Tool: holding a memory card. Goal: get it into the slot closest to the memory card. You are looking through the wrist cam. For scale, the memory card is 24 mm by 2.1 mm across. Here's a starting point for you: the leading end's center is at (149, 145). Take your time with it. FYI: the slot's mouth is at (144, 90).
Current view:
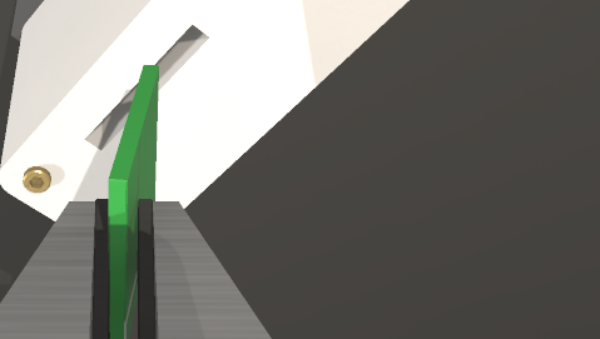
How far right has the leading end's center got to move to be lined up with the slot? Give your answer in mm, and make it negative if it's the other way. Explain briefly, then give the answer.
Leading end at (149, 145), slot at (144, 90)
Gap along the axis ≈ 12.6 mm
Pushed straight in, it lands at (148, 96)
Its miss has a component of 3.5 px right
Scale that way ≈ 6.69 px/mm
Offset = 3.5 / 6.69 = 0.5 mm
=> -0.5

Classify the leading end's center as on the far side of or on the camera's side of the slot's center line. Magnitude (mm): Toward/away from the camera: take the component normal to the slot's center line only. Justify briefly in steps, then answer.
Leading end at (149, 145), slot at (144, 90)
Gap along the axis ≈ 12.6 mm
Pushed straight in, it lands at (148, 96)
Its miss has a component of 6.2 px away from the camera
Scale that way ≈ 5.78 px/mm
Offset = 6.2 / 5.78 = 1.1 mm
=> Far side, 1.1 mm

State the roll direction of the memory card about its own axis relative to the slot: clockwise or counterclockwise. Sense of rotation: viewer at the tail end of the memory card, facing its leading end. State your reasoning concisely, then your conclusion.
Across its leading end, its midline runs from (142, 144) to (156, 145)
Matched to the slot, that would run from (143, 140) to (155, 149)
So it's rolled about 39° counterclockwise
=> Counterclockwise

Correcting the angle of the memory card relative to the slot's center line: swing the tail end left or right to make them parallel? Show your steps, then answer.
Leading end at (149, 145)
30 mm back along its center line: (119, 262)
If it were straight, that would be at (153, 290)
The difference has a component of 32.5 px left
At about 8.5 px/mm, that's 32.5 / 8.5 = 3.8 mm
Its tail end leans asin(3.8 / 30) = 7° that way, so its leading end points right
=> Right

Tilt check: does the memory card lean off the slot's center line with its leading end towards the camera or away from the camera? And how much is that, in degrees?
Away, 8 deg

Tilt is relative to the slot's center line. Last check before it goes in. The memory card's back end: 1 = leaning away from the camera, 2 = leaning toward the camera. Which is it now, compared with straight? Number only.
2
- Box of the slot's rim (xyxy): [84, 24, 209, 150]
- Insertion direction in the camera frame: [0.00, -0.68, 0.73]
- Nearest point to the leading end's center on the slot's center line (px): (145, 138)
